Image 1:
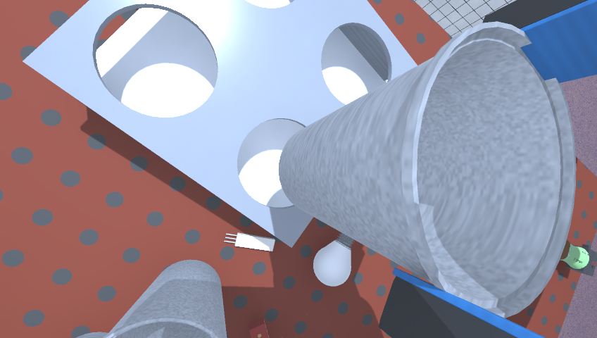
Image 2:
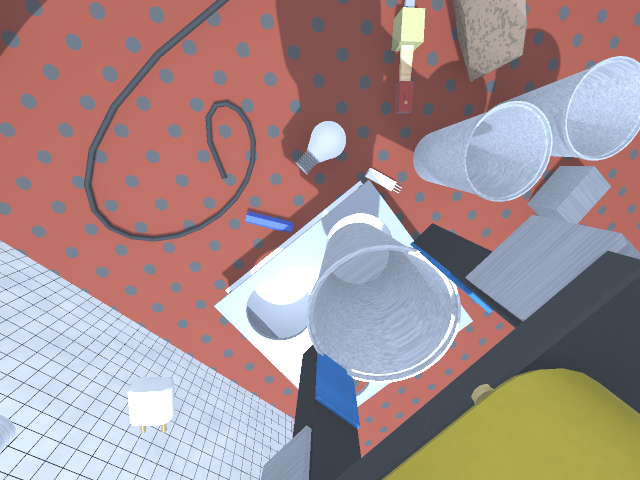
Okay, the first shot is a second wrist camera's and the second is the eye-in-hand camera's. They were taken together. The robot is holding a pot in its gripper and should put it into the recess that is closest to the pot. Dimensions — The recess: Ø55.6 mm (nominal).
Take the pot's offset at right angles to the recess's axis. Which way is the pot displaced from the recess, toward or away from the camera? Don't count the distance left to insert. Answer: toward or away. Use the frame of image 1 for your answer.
away
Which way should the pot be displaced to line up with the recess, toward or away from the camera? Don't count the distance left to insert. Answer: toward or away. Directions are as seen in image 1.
toward
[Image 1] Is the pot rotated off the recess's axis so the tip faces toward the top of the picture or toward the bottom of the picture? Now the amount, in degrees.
Down, 4.1°
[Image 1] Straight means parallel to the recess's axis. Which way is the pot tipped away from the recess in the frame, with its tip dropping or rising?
dropping
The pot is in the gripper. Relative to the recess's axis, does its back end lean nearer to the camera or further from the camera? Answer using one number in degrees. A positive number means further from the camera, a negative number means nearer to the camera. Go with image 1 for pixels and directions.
4.0
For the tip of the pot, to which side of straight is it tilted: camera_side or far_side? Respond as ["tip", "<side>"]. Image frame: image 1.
["tip", "camera_side"]
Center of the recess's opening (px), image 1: x=283, y=164
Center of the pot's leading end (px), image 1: x=319, y=169
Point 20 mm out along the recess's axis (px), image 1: x=294, y=165
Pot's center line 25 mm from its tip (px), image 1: x=350, y=169
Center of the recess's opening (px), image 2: x=359, y=247
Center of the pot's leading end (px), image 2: x=357, y=254
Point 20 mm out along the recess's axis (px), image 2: x=365, y=254
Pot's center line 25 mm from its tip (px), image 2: x=362, y=267
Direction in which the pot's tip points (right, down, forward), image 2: [0.01, -0.24, 0.97]
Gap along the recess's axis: 32 mm
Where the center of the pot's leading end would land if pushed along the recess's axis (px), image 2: x=348, y=243
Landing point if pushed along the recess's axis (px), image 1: x=297, y=166
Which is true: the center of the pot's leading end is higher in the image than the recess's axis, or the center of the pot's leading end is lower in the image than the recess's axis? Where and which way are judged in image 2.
Higher
